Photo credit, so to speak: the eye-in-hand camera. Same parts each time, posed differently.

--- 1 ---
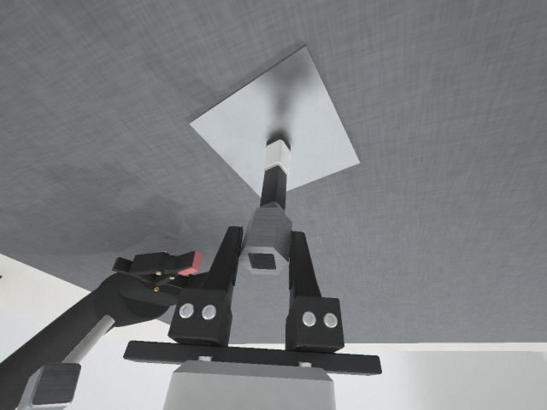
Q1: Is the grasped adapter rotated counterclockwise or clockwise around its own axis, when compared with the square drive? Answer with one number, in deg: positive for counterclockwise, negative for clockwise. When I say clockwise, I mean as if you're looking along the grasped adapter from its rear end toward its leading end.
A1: -25.9

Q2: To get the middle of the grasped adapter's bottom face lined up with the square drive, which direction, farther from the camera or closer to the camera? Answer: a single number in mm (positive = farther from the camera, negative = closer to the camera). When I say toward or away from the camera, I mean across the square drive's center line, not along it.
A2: 6.6

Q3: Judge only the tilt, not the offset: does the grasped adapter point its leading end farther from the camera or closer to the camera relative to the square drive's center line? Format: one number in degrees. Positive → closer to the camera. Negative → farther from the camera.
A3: -8.2

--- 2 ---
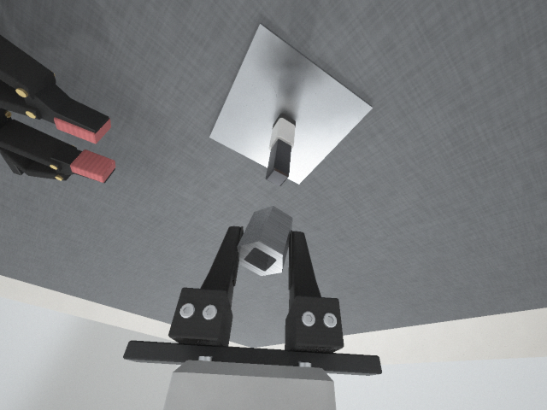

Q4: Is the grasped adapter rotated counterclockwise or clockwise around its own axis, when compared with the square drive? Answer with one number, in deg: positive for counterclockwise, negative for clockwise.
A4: 2.2

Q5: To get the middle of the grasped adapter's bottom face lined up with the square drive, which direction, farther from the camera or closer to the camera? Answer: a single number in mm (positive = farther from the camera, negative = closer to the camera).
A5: -1.9

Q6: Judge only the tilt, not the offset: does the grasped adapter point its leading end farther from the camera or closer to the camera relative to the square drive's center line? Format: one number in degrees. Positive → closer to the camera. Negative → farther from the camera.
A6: -10.2

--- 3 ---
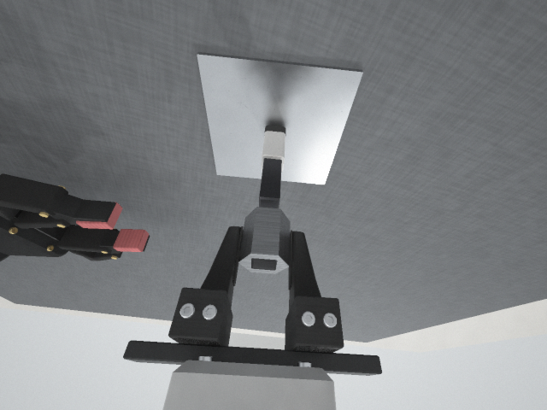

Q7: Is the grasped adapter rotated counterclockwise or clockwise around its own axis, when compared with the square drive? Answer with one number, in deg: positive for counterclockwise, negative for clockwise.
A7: 0.0

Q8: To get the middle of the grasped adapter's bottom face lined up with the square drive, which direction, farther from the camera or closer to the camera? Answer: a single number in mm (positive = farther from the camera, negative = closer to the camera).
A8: 0.0

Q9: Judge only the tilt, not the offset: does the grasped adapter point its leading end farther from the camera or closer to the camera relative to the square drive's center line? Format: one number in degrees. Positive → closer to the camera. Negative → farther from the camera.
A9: 0.0

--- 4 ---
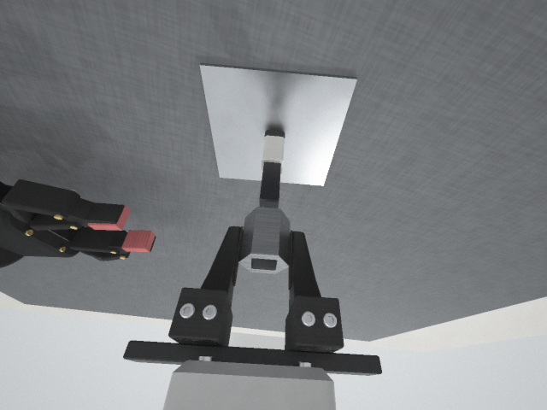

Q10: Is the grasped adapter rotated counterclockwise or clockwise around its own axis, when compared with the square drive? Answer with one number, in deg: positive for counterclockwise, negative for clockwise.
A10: -0.9

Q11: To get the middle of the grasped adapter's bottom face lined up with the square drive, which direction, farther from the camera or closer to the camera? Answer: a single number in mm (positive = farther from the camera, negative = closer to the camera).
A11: 7.4

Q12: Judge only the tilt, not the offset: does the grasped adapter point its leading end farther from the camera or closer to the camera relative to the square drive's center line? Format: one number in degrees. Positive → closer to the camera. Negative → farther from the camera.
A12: 0.0

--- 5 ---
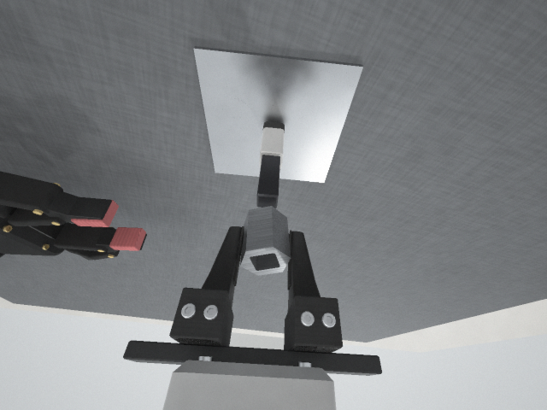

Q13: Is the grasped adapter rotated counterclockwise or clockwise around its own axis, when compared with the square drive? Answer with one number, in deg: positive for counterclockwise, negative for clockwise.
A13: 16.9

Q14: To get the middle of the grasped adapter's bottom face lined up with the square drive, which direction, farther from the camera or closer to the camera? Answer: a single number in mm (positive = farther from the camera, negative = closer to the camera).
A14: -4.8

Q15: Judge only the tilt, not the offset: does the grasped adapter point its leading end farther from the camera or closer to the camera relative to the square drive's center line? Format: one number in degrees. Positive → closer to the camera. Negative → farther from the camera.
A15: -9.0

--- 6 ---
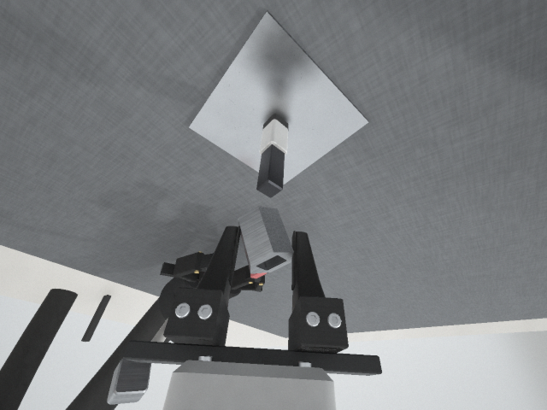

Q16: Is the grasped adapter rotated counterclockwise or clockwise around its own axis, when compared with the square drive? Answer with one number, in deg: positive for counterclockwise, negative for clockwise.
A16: -22.8

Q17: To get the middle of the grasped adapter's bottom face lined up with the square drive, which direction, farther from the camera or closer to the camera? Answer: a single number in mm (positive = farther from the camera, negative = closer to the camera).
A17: -2.1

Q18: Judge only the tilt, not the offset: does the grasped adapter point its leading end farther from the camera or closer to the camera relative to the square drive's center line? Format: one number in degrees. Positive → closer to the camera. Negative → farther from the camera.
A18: 1.4

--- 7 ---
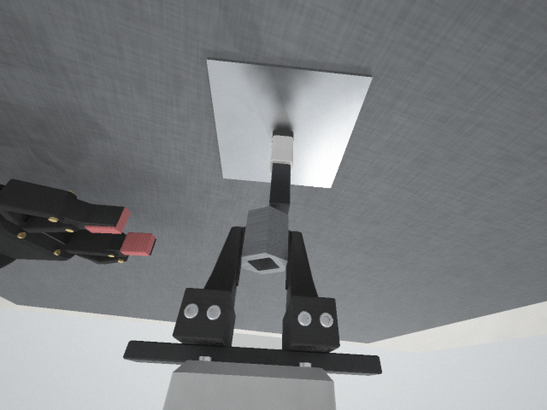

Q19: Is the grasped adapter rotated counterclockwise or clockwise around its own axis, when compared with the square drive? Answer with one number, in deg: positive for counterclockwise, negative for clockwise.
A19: 28.3

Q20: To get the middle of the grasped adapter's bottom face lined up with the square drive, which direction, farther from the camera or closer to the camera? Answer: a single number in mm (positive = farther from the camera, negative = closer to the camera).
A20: 1.7

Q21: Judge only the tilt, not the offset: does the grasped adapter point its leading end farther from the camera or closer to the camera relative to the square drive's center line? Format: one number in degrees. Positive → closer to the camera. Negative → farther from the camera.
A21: 0.0

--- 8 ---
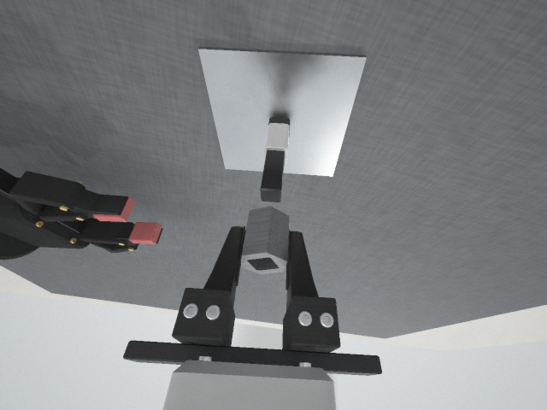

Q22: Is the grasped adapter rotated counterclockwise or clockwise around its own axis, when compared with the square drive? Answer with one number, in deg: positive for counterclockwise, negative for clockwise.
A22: 22.0

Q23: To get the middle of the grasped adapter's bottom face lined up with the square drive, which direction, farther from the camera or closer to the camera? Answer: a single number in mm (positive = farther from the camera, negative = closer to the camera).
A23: -2.5

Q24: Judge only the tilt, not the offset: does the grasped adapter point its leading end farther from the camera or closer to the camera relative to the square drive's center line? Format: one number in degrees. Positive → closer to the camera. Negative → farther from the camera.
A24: -2.3
